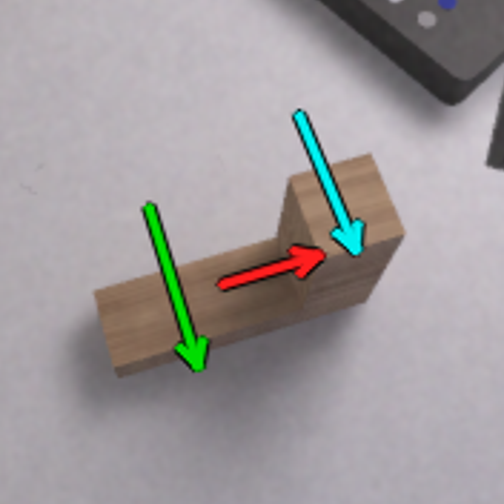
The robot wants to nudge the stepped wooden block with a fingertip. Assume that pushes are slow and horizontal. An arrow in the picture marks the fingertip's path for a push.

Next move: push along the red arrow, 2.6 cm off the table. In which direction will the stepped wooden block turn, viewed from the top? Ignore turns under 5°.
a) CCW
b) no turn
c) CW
b

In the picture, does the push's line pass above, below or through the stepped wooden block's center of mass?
Through it

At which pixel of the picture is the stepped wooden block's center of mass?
[277, 270]

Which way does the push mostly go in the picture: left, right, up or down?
right

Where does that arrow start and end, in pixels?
From [222, 284] to [318, 255]
